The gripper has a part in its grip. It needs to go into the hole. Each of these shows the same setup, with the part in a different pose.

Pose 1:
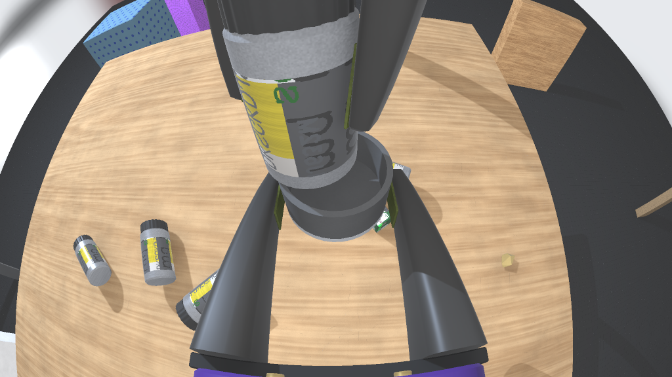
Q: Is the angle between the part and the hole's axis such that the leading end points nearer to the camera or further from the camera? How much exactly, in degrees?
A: 1° nearer
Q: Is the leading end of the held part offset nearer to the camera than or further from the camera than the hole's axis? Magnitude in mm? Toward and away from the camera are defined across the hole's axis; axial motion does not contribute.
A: 6.2 mm further
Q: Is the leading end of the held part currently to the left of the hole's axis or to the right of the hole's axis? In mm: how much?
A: 10.4 mm left
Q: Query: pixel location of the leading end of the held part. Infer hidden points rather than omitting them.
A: (310, 154)

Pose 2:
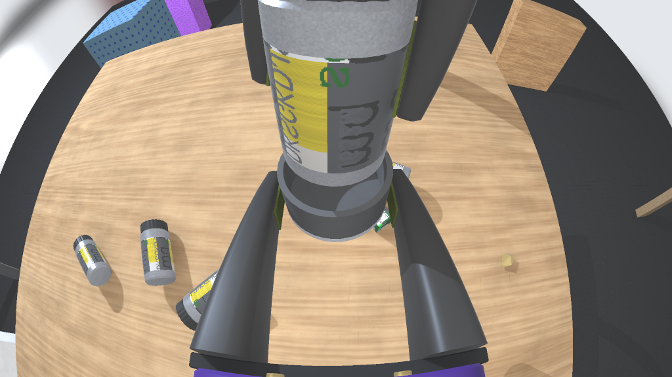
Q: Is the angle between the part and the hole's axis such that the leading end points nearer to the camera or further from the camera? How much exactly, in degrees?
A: 1° further
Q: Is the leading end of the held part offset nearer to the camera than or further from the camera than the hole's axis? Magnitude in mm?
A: 0.1 mm nearer
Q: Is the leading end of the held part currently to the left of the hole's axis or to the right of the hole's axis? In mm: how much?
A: 0.0 mm
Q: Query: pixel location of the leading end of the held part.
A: (334, 147)

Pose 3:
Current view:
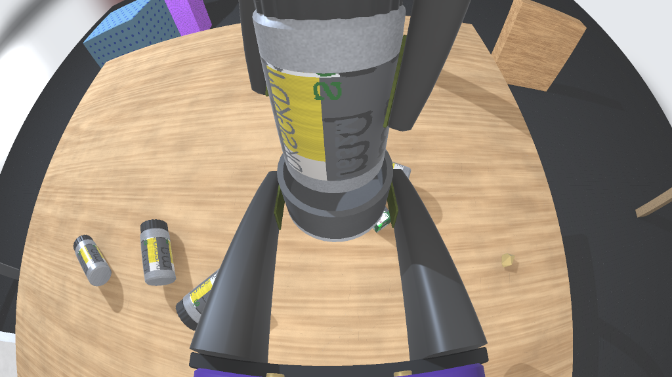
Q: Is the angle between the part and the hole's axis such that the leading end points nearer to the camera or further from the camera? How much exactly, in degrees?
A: 0°
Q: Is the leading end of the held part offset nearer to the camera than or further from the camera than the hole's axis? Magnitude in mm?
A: 0.0 mm
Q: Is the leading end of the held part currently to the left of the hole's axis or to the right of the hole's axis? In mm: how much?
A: 0.0 mm
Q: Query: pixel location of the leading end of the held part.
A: (334, 154)

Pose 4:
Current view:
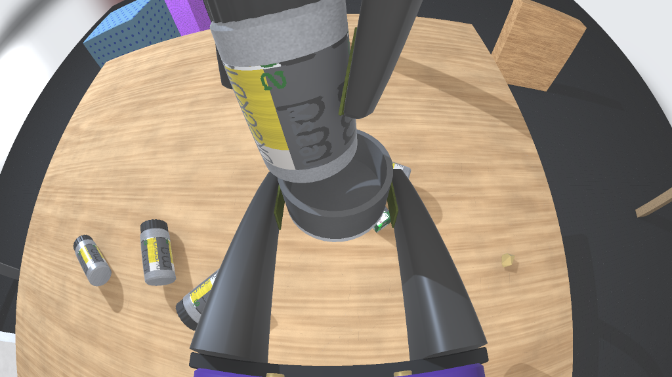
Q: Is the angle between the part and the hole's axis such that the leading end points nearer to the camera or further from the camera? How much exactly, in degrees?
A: 3° nearer
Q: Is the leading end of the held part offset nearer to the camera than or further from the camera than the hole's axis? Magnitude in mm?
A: 5.9 mm further
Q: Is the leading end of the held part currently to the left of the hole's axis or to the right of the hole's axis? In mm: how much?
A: 10.3 mm left
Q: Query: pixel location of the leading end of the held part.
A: (310, 148)

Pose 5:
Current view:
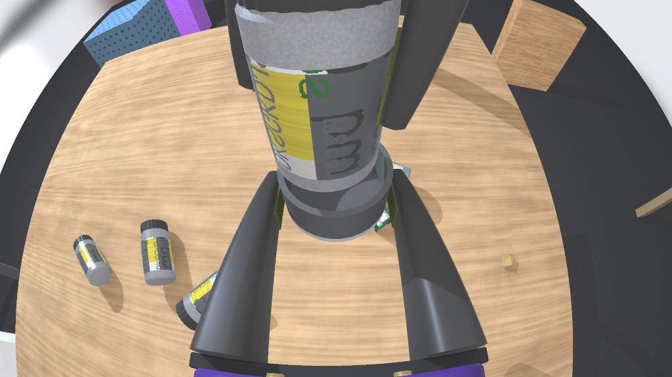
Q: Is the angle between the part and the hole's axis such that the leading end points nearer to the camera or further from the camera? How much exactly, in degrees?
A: 3° further
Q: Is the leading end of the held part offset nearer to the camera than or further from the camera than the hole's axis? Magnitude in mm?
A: 1.6 mm nearer
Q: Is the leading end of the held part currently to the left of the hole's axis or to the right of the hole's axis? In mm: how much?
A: 3.4 mm left
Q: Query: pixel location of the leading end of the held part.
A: (326, 151)
